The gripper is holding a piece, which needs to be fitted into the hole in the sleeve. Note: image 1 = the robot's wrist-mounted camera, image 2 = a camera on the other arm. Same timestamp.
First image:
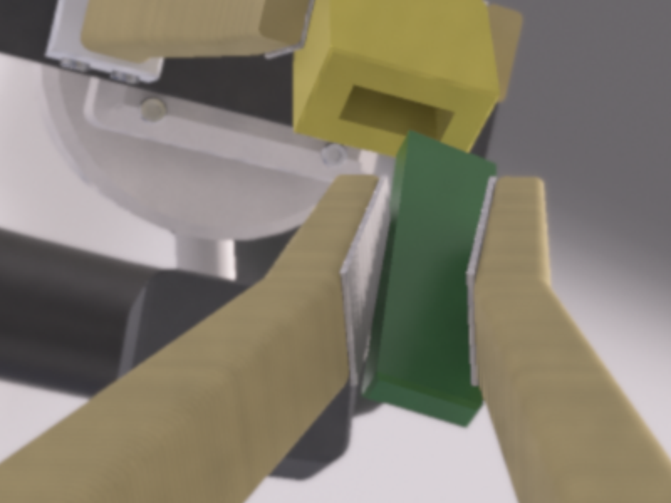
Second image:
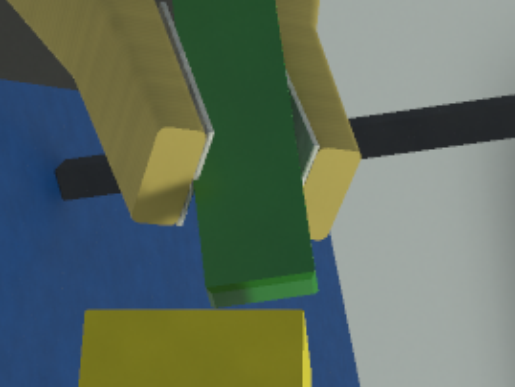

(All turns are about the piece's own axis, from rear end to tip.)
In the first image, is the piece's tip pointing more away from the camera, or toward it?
Away

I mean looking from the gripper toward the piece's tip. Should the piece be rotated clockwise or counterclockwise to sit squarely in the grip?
Counterclockwise

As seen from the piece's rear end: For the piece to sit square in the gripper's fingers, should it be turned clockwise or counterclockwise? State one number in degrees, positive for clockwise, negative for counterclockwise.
-28
